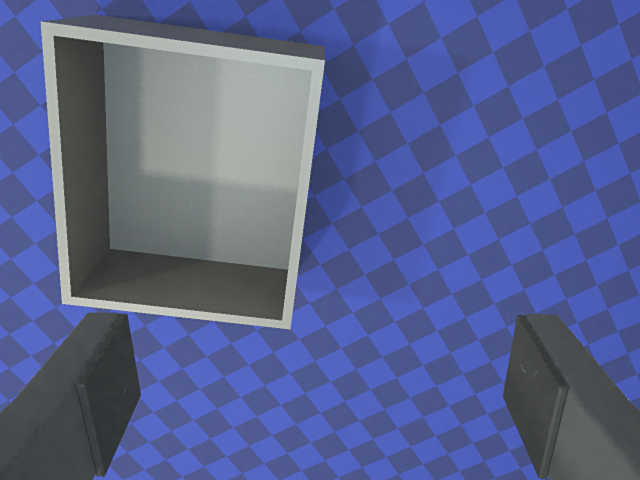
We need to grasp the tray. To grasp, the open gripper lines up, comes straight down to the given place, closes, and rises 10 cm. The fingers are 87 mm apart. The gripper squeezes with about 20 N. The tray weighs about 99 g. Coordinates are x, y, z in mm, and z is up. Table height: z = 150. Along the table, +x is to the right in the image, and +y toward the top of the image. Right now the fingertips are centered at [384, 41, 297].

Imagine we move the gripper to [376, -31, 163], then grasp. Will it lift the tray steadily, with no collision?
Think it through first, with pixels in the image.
Open fingertips: [219, 311] and [391, 312]
Their height above the table: 13 mm
Way in: clear.
Between the pads: nothing. They close 3 mm to the side of it.
Answer: No
